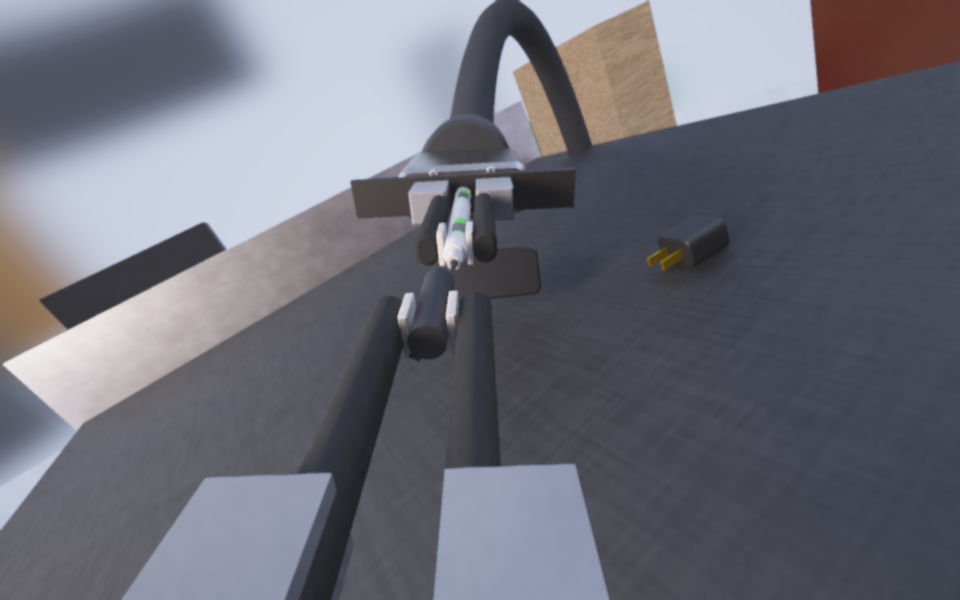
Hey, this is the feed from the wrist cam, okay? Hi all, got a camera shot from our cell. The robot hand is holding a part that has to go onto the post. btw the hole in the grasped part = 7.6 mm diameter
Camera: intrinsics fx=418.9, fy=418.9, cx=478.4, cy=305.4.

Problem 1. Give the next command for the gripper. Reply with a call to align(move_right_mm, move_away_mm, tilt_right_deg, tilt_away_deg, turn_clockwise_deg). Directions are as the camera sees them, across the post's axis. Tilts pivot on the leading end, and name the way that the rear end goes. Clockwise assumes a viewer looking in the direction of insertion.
align(3.9, -1.1, 0, 0, 0)

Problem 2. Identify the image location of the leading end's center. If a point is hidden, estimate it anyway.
x=439, y=281

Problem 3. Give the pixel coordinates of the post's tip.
x=453, y=268

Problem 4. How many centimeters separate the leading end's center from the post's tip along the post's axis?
1.06 cm

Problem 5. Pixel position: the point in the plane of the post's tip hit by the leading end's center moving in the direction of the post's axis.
x=442, y=269

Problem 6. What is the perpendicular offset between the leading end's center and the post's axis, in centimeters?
0.41
